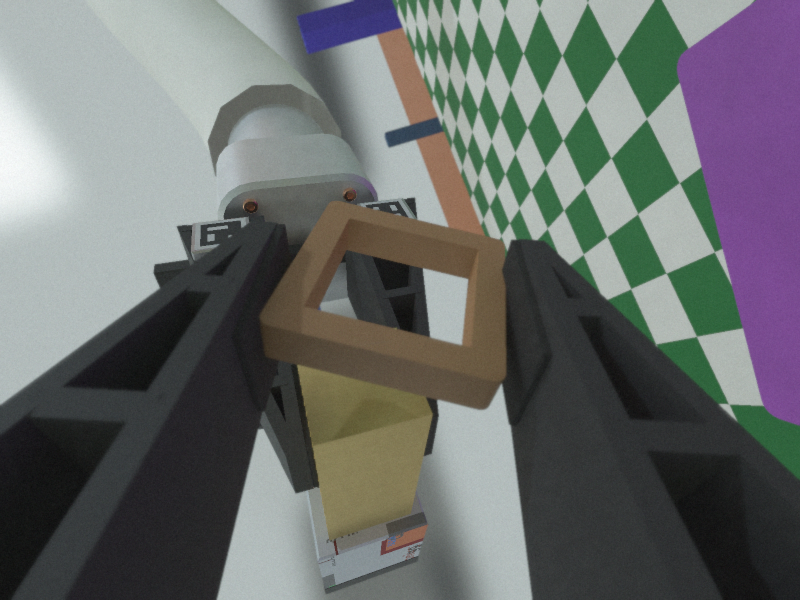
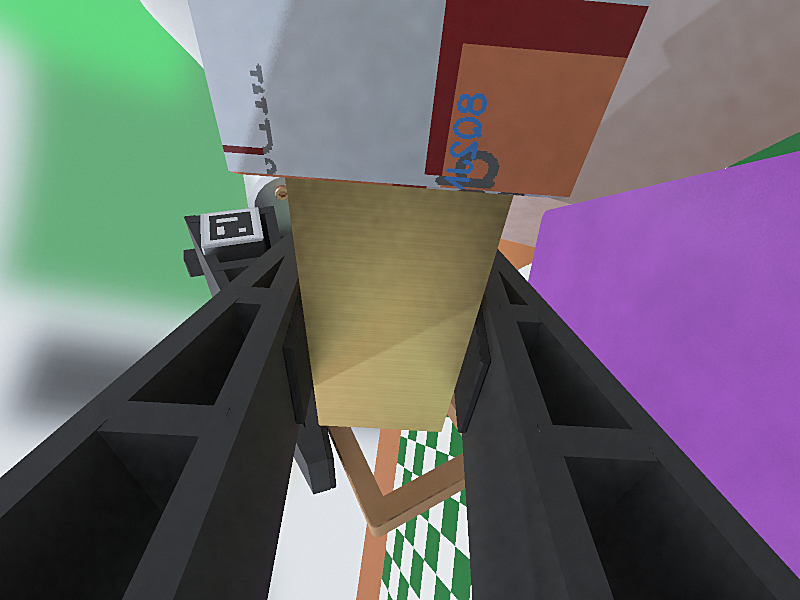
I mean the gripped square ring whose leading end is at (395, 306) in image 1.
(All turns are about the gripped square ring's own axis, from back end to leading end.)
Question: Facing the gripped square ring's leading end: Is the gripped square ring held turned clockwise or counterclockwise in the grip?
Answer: Counterclockwise
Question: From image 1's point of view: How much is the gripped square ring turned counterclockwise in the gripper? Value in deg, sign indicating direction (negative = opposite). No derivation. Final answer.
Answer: -8.9
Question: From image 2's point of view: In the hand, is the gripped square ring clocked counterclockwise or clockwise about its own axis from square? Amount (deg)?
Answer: Counterclockwise, 8.9°
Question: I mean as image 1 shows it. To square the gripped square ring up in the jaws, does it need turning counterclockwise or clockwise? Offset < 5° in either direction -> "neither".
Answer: Counterclockwise
